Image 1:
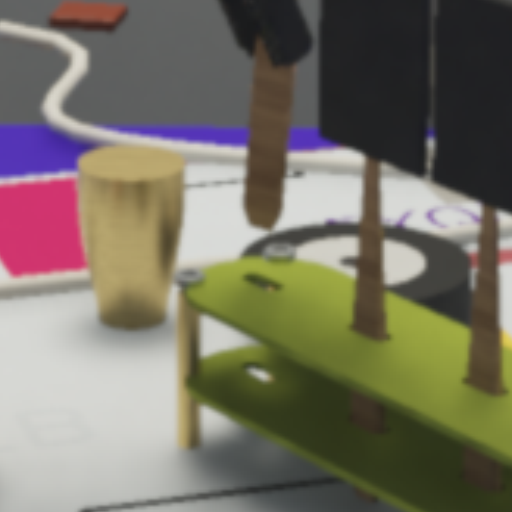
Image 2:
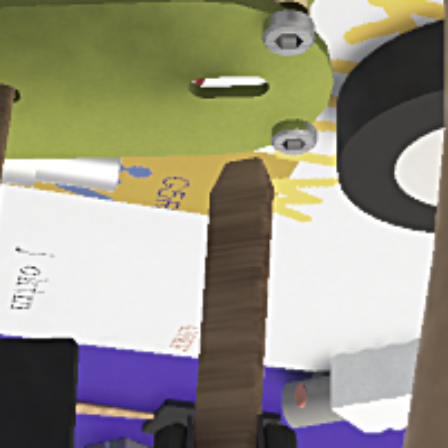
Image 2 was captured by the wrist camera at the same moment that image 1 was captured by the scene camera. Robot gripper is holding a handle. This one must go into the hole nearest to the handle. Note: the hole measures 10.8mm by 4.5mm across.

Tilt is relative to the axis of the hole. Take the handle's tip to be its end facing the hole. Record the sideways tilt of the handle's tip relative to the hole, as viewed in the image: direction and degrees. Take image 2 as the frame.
Right, 3°
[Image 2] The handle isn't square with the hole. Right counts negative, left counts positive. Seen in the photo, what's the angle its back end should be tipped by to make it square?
-3°
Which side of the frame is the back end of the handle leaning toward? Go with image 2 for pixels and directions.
Left
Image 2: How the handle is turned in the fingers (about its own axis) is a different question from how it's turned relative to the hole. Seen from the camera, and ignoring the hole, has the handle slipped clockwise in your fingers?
No
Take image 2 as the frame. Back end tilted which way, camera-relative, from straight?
Away from the camera.
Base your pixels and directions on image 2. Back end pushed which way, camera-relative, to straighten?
Toward the camera.
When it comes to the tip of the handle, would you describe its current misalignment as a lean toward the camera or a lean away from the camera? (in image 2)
Toward
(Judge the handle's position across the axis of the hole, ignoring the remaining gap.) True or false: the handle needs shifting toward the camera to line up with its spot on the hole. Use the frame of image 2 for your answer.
True
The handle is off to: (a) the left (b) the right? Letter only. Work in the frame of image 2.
b
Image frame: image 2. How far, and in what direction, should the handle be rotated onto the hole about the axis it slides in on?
23 degrees clockwise
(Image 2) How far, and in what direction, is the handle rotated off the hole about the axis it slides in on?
23 degrees counterclockwise
